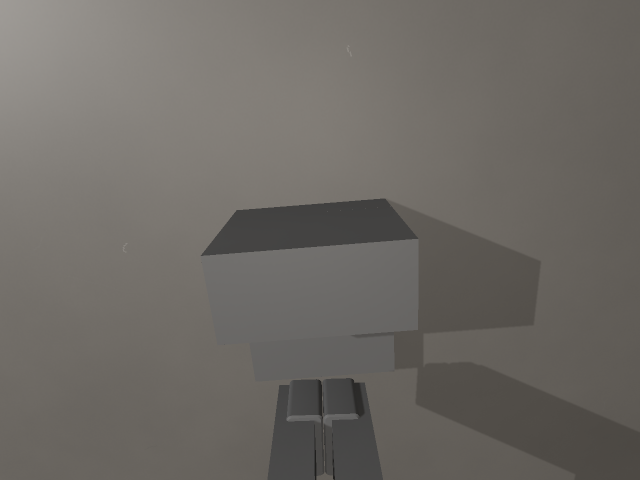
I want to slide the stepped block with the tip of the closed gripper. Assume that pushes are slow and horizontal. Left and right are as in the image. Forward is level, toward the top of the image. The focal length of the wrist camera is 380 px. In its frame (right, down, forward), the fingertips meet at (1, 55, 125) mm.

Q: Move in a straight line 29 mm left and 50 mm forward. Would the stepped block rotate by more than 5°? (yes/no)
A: yes

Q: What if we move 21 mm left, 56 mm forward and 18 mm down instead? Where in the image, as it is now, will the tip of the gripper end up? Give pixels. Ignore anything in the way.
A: (257, 229)
